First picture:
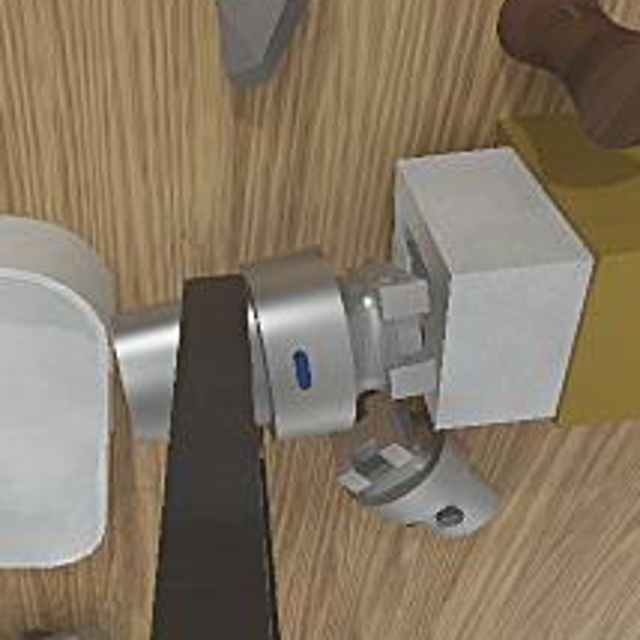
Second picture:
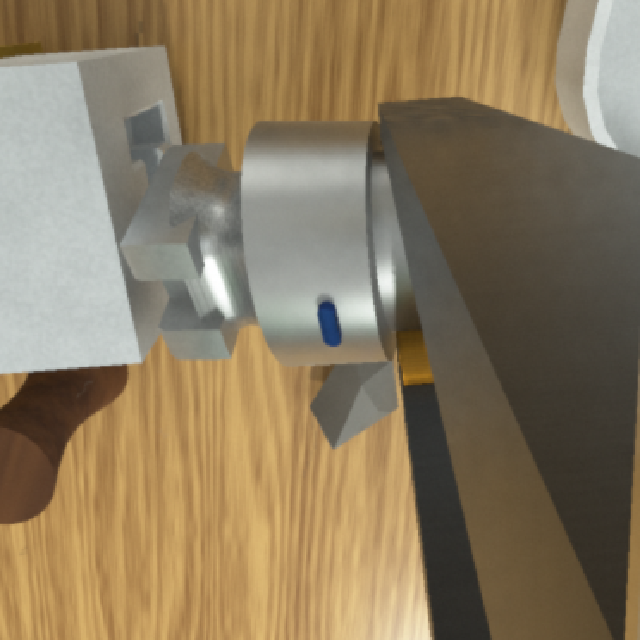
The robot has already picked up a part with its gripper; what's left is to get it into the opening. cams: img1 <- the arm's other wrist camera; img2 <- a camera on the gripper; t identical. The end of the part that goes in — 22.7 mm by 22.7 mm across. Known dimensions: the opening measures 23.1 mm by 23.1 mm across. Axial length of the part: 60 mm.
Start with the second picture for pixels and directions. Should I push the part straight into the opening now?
No. Tilt the part's back end 2° toward the top of the picture and 8° away from the viewer, pivoting on its tip. Roll it 24° clockwise, as seen from its back end. Shift the part 11.4 mm toward the top of the picture and 18.8 mm away from the viewer. Then guide it straight in.

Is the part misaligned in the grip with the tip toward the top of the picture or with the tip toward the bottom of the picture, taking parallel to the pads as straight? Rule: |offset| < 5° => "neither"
neither

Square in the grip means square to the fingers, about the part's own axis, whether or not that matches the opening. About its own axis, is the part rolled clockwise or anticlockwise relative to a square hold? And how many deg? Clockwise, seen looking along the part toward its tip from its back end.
24° anticlockwise
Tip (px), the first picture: (411, 321)
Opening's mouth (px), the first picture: (412, 285)
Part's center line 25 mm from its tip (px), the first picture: (294, 345)
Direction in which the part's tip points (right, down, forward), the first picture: [0.98, -0.20, 0.09]
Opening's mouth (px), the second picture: (158, 181)
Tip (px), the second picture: (168, 253)
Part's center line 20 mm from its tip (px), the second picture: (297, 249)
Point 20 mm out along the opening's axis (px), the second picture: (274, 172)
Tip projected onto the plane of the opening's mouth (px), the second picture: (132, 255)
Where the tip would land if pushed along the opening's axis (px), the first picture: (437, 318)

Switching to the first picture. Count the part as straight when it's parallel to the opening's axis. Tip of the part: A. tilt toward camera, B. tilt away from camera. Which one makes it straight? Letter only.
A

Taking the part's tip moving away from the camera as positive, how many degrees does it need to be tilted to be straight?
-7°
